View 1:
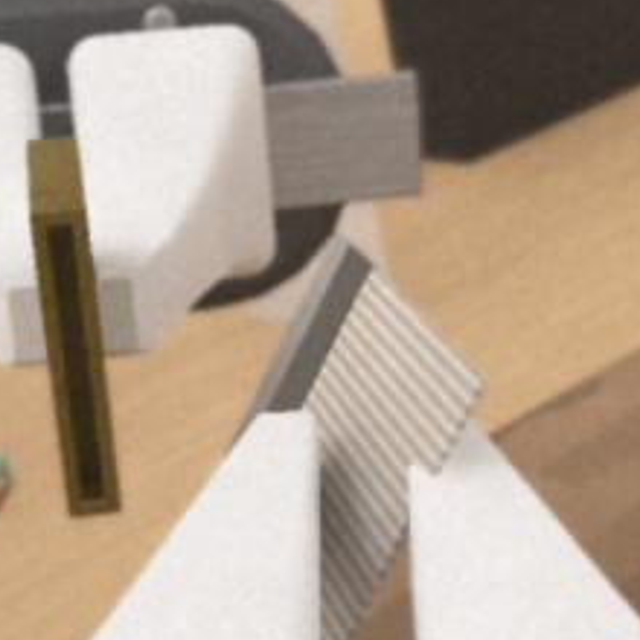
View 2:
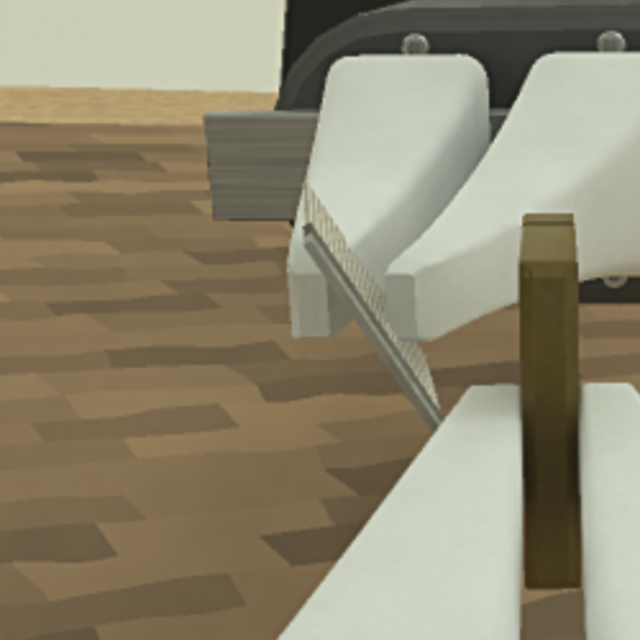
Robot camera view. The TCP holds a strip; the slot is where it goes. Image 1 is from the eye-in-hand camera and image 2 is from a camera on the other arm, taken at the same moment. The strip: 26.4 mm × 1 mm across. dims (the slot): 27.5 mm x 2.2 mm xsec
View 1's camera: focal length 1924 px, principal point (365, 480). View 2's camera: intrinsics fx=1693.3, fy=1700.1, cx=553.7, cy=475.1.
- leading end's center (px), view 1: (276, 362)
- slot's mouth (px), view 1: (77, 369)
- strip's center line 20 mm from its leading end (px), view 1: (340, 449)
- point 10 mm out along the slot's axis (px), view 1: (81, 414)
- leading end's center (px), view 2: (379, 347)
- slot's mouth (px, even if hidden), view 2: (550, 363)
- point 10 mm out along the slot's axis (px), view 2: (550, 338)
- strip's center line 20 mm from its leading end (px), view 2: (371, 302)
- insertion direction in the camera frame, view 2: [0.00, 0.32, -0.95]
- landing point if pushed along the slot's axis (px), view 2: (374, 359)
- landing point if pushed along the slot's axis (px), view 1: (269, 342)
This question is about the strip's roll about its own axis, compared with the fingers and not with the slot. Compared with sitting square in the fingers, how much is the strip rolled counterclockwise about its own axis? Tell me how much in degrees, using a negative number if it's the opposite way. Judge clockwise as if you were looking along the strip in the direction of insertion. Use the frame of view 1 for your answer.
-30
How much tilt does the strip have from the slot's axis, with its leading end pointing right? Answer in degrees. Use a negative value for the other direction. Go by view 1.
-8
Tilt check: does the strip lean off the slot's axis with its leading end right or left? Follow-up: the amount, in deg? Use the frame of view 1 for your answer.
8° left
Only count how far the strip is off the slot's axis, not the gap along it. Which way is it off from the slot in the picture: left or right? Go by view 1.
Right
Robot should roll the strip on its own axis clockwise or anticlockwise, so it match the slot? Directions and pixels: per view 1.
anticlockwise
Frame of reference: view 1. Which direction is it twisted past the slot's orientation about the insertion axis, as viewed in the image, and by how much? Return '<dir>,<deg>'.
clockwise,31
